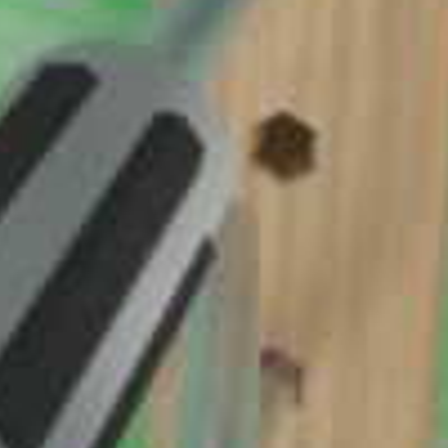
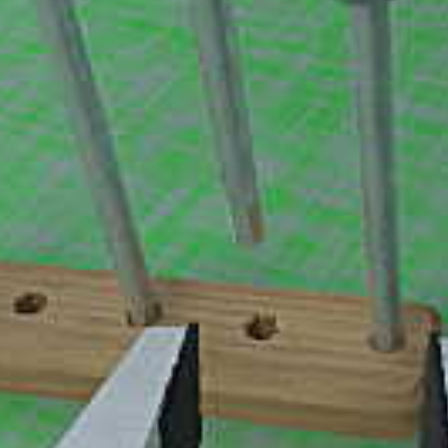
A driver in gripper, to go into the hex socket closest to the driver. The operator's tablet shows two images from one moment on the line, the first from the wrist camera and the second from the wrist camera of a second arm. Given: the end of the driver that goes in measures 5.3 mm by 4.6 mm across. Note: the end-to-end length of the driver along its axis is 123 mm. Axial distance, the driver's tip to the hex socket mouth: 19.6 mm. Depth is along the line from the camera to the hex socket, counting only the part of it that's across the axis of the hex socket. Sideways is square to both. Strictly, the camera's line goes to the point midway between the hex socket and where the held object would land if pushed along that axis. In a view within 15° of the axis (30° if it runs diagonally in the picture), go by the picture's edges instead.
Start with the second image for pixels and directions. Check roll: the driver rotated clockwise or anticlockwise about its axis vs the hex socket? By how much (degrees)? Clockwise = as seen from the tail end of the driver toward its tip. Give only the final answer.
Anticlockwise, 1°

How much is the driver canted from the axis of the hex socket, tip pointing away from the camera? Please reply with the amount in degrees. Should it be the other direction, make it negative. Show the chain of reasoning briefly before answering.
If it were straight, the driver would be seen about 49° from end-on
It's seen about 39° from end-on
Its tail end leans 49 - 39 = 10° nearer to the camera, so its tip points further from the camera
Final answer: +10
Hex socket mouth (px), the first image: (282, 146)
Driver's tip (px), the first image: (230, 228)
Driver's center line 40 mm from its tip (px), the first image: (215, 416)
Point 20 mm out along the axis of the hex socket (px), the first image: (238, 232)
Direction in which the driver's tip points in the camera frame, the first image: [0.03, -0.48, 0.88]
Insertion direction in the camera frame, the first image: [0.19, -0.52, 0.83]
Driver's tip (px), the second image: (248, 236)
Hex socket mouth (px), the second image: (262, 326)
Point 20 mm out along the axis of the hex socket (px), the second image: (246, 237)
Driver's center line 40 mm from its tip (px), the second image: (214, 33)
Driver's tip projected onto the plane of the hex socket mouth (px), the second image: (264, 323)
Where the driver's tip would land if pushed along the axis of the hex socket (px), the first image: (274, 144)

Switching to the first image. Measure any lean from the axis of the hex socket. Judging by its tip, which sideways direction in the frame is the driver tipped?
Left

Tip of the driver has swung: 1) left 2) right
1
